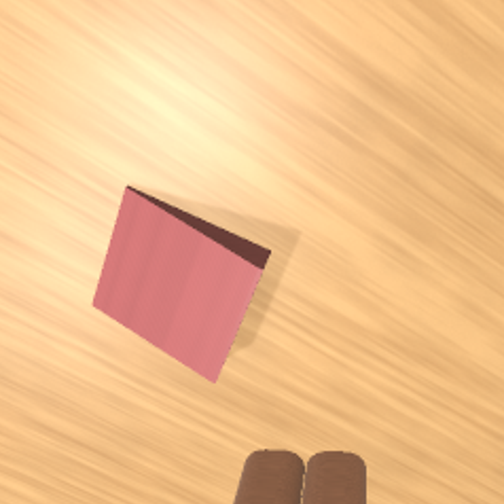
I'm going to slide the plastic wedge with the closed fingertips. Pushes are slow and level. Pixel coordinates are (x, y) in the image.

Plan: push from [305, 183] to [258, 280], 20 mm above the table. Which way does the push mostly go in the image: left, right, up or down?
down

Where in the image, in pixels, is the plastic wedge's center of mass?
[194, 292]

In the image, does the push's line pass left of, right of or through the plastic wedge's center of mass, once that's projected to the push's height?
Right of it

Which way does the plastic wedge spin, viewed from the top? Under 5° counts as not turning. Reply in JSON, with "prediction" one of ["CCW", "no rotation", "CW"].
{"prediction": "CW"}
